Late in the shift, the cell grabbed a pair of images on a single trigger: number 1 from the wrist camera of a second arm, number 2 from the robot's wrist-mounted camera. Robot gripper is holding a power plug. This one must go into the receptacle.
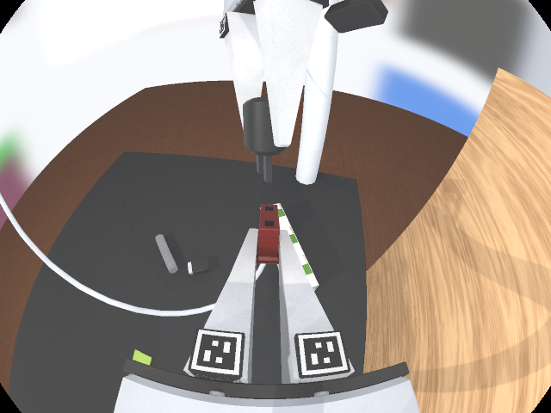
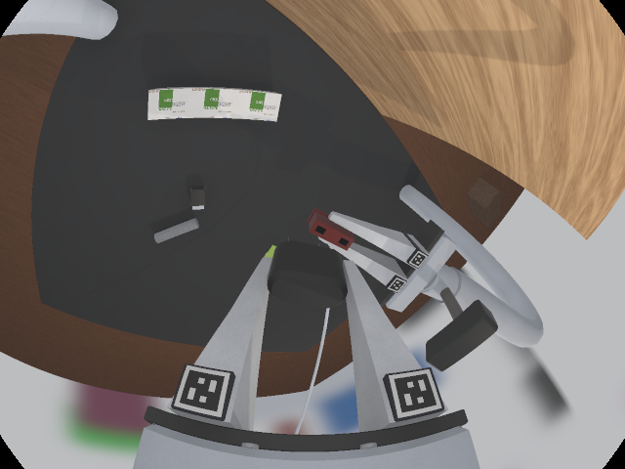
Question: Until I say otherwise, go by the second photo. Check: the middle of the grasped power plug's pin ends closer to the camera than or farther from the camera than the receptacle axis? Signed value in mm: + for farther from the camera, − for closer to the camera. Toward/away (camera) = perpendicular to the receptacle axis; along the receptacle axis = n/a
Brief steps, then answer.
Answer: The second photo: tip at (308, 241), receptacle at (332, 236)
The first photo: tip at (263, 176), receptacle at (269, 215)
Let g be the gap along the axis, d the offset away from the second photo's camera, and s the offset to the right in the second photo
s ≈ -18.8 mm
In the second photo it looks 0.6 mm out along the axis: 0.45 g + 0.89 d + 0.1 s = 0.6
In the first photo it looks 26.5 mm out along the axis: 0.9 g - 0.26 d - 0.35 s = 26.5
Solving: g = 20.0 mm, d = -7.3 mm
So: -7.3

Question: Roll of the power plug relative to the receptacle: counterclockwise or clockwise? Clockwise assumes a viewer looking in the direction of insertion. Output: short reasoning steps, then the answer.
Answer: Across its tip, its midline runs from (288, 237) to (327, 245)
Matched to the receptacle, that would run from (290, 233) to (324, 249)
So it's rolled about 15° counterclockwise
So: Counterclockwise

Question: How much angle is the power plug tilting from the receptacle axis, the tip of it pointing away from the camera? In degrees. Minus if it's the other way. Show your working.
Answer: If it were straight, the power plug would be seen about 27° from end-on
It's seen about 32° from end-on
Its back end leans 32 - 27 = 5° farther from the camera, so its tip points closer to the camera
So: -5

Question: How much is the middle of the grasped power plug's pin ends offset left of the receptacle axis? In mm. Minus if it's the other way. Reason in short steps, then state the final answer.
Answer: Tip at (308, 241), receptacle at (332, 236)
Gap along the axis ≈ 20.0 mm
Pushed straight in, it lands at (308, 230)
Its miss has a component of 23.5 px left
Scale that way ≈ 1.25 px/mm
Offset = 23.5 / 1.25 = 18.8 mm
So: 18.8

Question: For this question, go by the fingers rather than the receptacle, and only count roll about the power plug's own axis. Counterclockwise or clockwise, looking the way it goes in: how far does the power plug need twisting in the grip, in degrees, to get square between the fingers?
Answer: counterclockwise, 11 degrees

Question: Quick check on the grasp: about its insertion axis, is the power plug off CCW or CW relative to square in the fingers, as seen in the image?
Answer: CW

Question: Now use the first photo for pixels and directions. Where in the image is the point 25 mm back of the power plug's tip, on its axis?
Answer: (263, 141)

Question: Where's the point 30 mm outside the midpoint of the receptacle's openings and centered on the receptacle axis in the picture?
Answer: (272, 169)

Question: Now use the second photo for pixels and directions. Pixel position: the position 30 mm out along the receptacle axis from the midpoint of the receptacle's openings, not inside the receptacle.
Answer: (336, 255)

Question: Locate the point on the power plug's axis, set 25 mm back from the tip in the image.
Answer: (307, 262)

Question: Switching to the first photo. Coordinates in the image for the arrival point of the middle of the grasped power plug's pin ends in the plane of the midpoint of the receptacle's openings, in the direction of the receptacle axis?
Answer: (262, 203)

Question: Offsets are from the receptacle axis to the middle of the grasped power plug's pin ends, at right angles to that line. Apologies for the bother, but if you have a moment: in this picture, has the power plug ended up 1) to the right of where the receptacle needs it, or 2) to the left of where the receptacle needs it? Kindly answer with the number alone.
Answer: 2
